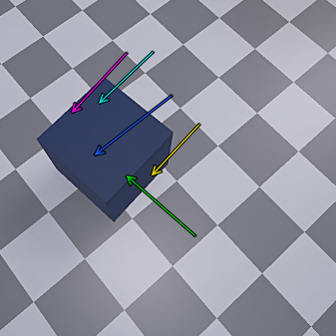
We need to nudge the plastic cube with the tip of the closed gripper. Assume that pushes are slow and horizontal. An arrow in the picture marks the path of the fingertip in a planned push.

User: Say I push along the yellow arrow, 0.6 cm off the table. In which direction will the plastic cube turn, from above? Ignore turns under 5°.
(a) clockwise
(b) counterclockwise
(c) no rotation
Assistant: a
